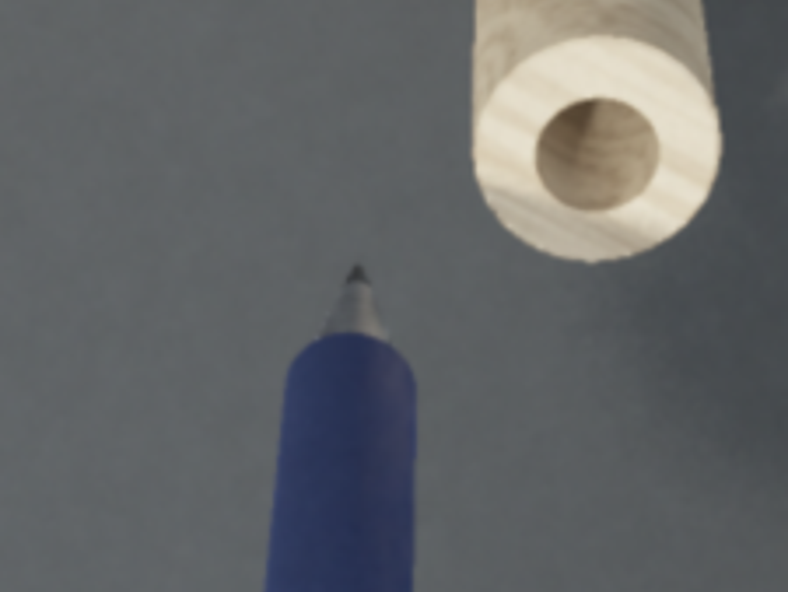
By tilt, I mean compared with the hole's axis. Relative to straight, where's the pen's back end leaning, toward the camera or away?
It's leaning toward the camera.
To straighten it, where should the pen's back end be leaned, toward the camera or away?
It should be leaned away from the camera.
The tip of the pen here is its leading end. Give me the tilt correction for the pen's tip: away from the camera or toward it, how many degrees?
Toward the camera, 5°
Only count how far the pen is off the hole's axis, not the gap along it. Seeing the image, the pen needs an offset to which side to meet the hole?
The right
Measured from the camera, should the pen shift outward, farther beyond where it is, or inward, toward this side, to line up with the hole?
Inward
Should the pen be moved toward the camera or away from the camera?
toward the camera
